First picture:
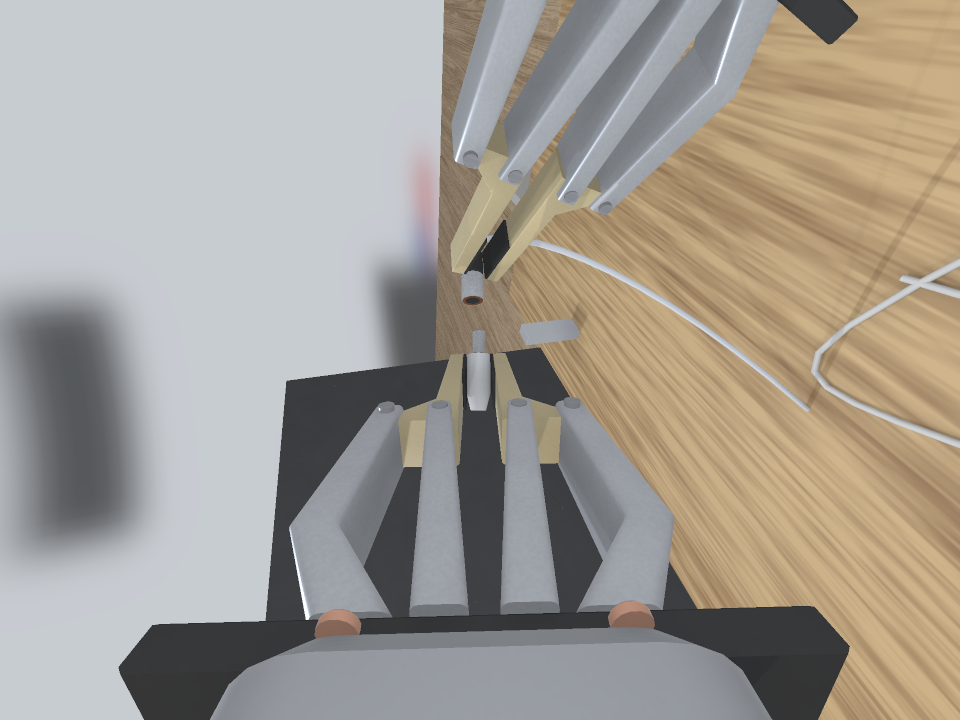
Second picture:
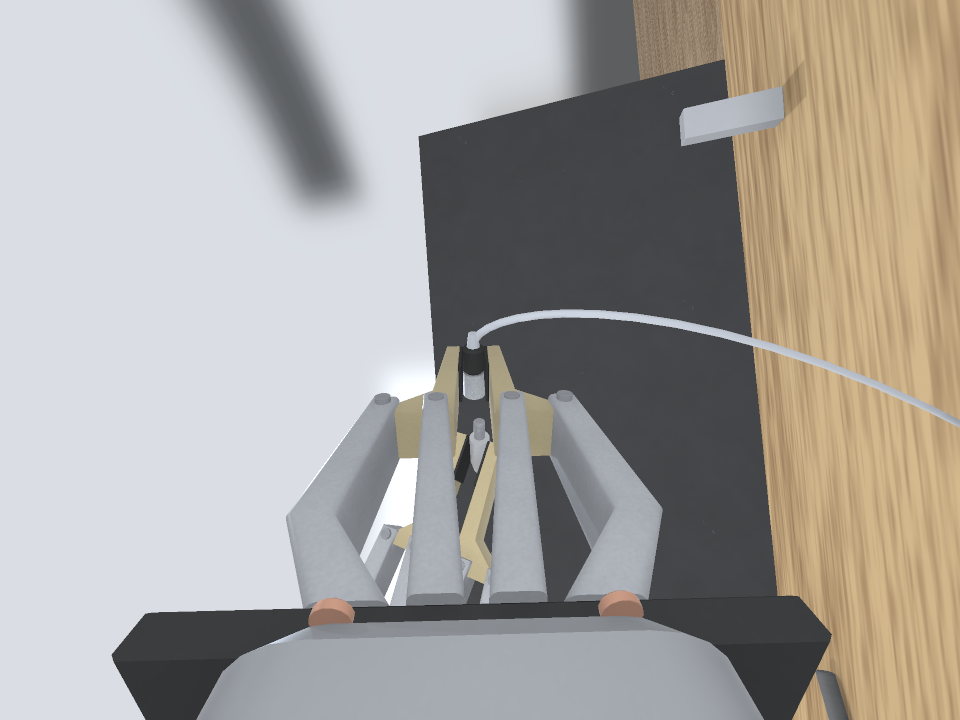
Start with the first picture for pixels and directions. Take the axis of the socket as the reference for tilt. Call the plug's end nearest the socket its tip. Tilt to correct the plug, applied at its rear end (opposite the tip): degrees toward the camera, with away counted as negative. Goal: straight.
5°
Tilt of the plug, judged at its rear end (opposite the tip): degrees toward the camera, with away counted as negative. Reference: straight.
-5°
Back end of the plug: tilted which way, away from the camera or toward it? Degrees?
Away from the camera, 5°
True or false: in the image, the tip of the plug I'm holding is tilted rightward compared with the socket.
True
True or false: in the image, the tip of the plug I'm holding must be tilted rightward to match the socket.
False
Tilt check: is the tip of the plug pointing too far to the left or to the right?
right
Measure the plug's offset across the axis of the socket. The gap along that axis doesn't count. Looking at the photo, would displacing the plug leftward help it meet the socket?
Yes
